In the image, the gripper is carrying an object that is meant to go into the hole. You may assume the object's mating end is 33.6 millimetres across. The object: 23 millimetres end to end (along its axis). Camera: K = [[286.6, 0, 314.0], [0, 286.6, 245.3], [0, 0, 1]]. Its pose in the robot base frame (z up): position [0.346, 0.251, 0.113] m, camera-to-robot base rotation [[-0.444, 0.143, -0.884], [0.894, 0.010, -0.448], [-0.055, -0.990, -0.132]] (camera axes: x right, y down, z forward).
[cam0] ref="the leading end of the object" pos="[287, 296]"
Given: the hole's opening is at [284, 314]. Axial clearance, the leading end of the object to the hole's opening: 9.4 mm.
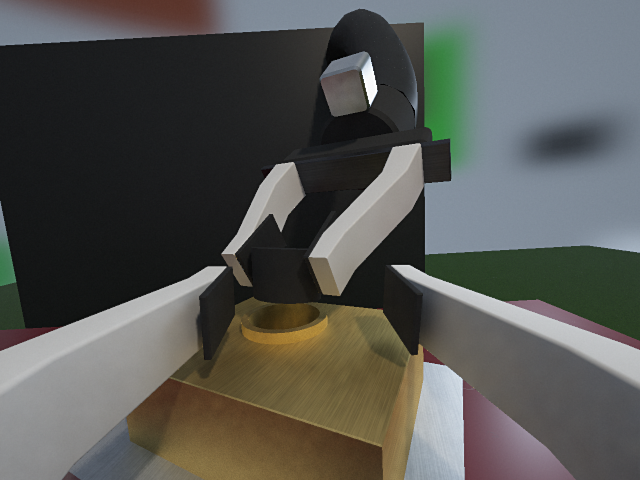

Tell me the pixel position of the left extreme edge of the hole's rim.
[248, 318]
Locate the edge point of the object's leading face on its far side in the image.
[286, 291]
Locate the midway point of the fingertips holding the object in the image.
[277, 273]
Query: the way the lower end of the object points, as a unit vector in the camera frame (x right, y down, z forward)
[-0.03, 1.00, 0.01]
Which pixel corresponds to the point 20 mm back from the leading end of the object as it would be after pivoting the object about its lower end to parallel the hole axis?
[284, 255]
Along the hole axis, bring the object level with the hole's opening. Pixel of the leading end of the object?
[289, 315]
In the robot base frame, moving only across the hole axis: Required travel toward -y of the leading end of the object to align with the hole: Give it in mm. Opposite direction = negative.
2.7
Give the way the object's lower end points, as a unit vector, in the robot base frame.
[0.15, -0.02, -0.99]
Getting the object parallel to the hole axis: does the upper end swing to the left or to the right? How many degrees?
left, 5.8°
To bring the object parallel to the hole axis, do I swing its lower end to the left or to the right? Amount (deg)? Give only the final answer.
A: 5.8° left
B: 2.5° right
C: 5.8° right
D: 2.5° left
C
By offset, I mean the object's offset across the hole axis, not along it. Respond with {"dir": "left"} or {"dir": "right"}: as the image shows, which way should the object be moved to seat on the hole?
{"dir": "left"}
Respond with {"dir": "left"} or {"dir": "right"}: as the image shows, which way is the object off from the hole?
{"dir": "right"}
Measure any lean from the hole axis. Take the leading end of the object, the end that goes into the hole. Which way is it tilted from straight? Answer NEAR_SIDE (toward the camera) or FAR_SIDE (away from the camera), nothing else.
NEAR_SIDE
